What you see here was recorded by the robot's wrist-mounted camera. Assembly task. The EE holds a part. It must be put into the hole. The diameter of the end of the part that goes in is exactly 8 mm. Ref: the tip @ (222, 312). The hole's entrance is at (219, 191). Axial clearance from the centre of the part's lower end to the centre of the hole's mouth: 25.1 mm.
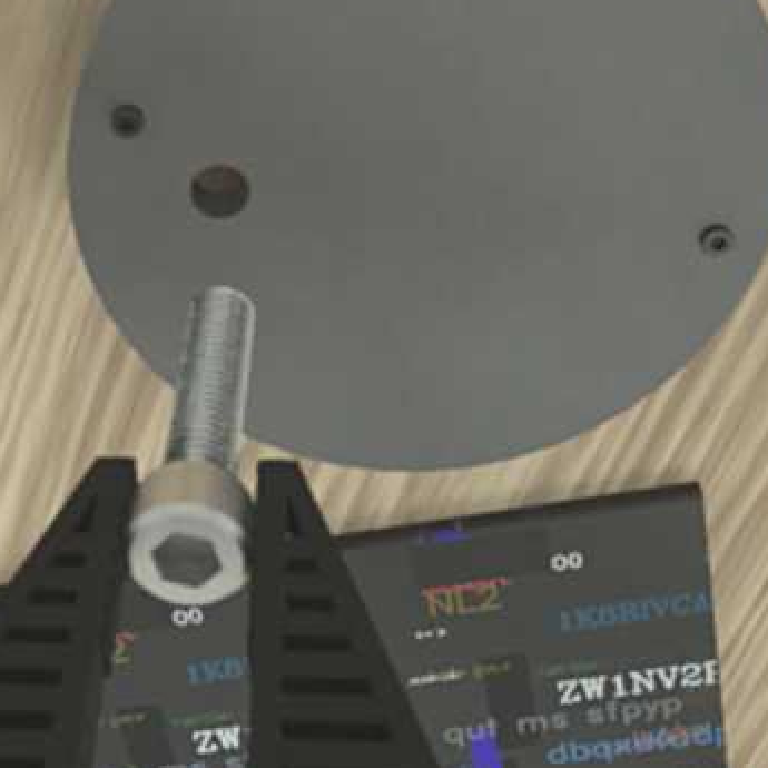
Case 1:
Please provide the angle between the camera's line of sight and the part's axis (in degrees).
34°

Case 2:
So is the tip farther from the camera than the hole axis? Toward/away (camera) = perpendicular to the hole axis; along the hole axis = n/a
Yes

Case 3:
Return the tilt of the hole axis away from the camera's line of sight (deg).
28°

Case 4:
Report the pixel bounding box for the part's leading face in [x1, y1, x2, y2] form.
[191, 285, 254, 338]

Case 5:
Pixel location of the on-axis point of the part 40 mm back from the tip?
(188, 546)

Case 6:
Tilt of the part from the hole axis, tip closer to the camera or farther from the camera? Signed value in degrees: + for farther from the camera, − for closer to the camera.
-1

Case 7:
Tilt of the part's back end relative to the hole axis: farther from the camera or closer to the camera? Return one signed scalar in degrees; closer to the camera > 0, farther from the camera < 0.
-1

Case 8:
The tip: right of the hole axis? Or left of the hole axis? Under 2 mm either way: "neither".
neither

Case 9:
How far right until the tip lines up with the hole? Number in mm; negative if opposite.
0

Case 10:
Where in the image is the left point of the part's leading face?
(191, 311)

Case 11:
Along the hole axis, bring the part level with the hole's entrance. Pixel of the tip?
(221, 211)

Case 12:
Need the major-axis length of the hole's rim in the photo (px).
60 px

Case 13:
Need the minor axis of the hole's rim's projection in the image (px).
53 px
